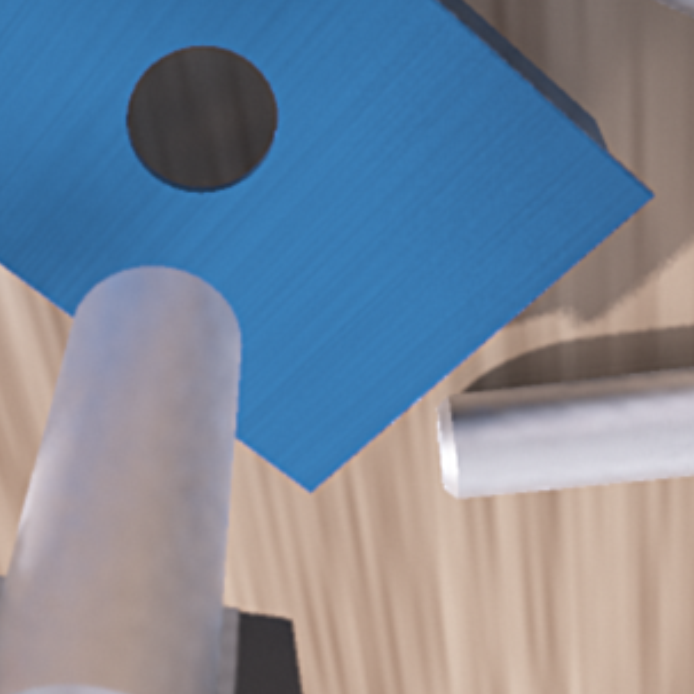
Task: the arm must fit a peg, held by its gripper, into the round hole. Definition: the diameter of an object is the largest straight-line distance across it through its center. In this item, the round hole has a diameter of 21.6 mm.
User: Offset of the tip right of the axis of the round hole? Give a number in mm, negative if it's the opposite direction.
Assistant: -1.4
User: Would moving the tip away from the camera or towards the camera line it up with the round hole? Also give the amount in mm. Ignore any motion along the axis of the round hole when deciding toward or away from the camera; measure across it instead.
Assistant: towards, 0.2 mm
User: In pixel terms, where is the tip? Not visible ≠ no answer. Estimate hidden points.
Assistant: [156, 334]
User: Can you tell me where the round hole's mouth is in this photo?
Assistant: [201, 121]
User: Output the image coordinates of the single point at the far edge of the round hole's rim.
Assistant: [190, 192]
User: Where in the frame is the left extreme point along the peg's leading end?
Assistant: [91, 325]
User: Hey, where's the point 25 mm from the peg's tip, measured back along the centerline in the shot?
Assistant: [134, 466]
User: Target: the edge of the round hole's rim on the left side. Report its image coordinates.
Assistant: [126, 111]
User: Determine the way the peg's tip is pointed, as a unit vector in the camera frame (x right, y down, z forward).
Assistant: [0.14, -0.61, 0.78]
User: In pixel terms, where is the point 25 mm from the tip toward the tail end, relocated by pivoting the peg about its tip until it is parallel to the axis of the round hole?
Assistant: [134, 465]
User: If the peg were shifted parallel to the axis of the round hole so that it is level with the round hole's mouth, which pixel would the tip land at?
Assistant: [191, 121]
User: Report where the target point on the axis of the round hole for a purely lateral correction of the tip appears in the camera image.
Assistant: [169, 334]
